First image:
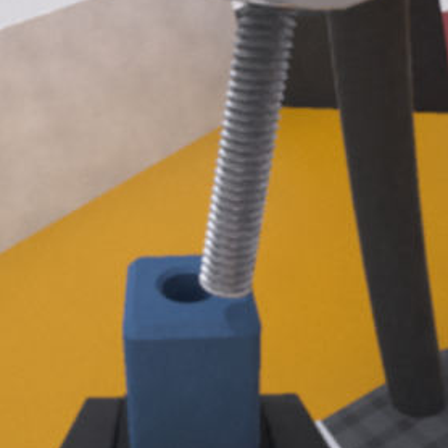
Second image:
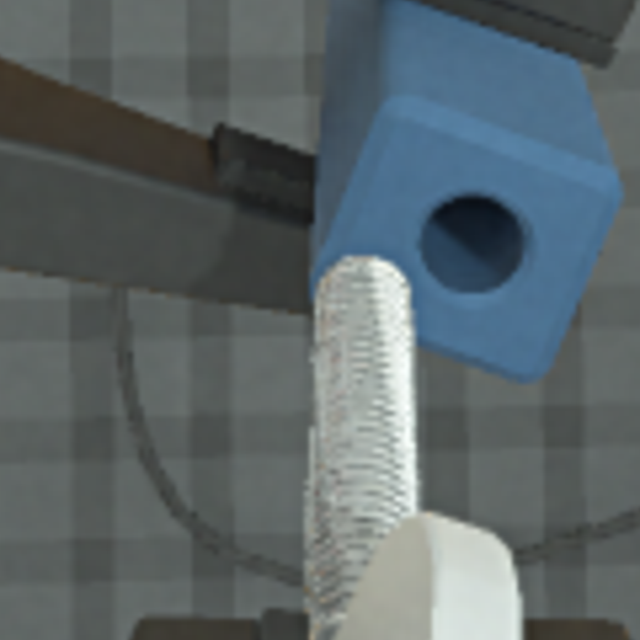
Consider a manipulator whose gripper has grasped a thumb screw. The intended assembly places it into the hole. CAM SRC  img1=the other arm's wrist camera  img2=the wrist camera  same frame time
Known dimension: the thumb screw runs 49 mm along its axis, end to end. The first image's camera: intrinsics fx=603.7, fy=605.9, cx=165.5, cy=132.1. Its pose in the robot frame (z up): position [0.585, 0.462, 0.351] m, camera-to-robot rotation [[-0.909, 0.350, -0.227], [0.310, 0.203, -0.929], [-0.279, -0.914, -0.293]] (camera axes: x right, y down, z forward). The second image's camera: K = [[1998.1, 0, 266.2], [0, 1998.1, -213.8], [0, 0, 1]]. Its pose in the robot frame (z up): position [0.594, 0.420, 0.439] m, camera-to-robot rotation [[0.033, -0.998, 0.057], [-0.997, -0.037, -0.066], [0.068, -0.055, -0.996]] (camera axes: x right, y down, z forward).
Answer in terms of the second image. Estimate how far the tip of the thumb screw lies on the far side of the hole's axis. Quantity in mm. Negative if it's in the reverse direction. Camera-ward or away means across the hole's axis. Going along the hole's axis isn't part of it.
1.1
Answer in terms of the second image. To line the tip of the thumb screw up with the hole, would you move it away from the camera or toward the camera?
toward
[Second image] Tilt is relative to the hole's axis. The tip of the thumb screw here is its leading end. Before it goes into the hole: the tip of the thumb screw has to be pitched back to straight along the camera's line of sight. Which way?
Away from the lens
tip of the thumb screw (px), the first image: (225, 284)
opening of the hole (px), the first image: (187, 283)
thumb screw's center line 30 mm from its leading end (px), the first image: (267, 13)
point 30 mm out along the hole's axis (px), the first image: (181, 40)
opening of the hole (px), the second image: (472, 248)
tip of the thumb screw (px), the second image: (363, 294)
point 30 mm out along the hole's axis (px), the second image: (505, 490)
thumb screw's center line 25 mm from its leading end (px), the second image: (363, 571)
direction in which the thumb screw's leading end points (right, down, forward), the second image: [0.05, -0.32, 0.95]
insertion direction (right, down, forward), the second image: [0.05, -0.17, 0.99]
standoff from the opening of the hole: 3.6 mm
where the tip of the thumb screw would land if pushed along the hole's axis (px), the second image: (363, 271)
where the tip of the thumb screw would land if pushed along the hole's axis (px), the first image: (225, 311)
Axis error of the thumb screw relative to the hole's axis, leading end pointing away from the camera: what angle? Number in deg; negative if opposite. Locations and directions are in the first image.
-4
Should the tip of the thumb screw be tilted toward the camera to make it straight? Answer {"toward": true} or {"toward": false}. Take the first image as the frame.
{"toward": false}
